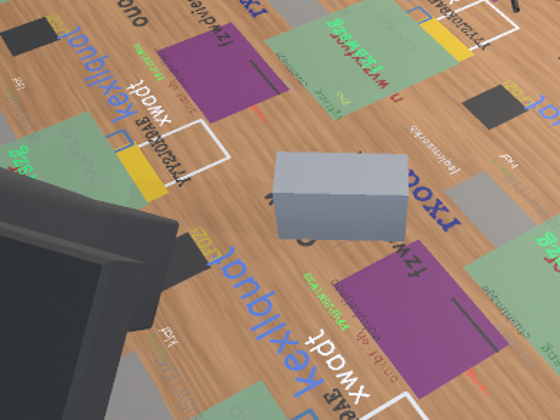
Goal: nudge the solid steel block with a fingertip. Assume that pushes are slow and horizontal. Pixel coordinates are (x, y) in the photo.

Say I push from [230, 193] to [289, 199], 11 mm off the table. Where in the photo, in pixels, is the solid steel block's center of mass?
[342, 197]

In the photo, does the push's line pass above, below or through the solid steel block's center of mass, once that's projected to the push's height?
Through it

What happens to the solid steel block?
It slides along with almost no turn.
